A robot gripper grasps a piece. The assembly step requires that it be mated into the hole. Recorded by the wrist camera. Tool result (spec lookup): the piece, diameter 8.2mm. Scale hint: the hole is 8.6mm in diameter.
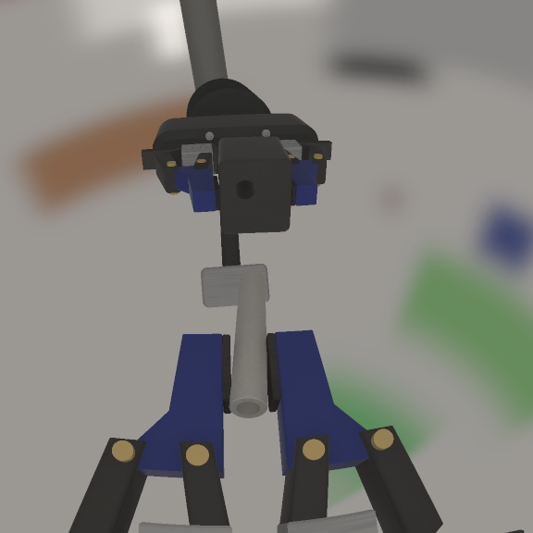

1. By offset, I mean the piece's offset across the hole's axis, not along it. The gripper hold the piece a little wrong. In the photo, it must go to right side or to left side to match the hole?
Right side
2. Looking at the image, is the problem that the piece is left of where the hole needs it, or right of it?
It's left of it.
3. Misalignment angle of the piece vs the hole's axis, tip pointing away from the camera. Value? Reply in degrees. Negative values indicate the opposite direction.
3
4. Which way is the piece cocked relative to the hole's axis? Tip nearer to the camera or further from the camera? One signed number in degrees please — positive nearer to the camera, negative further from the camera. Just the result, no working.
-3
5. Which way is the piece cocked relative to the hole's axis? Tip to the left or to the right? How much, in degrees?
4° right
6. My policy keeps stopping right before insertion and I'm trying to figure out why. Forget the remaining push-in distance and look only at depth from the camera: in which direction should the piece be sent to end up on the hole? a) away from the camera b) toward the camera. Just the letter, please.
b
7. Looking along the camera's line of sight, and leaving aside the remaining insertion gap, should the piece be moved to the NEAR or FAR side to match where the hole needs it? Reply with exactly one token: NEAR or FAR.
NEAR
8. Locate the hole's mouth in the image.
x=245, y=189
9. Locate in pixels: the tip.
x=252, y=280
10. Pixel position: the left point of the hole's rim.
x=235, y=191
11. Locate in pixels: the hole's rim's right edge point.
x=255, y=188
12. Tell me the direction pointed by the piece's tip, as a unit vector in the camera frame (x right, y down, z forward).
[0.08, -0.40, 0.91]
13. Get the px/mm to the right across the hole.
2.4
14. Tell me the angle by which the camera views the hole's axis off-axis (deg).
23
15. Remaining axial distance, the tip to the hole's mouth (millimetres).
46.8 mm
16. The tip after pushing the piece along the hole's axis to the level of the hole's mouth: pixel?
x=244, y=214
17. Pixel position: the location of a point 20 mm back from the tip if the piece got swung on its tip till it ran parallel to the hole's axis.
x=257, y=323
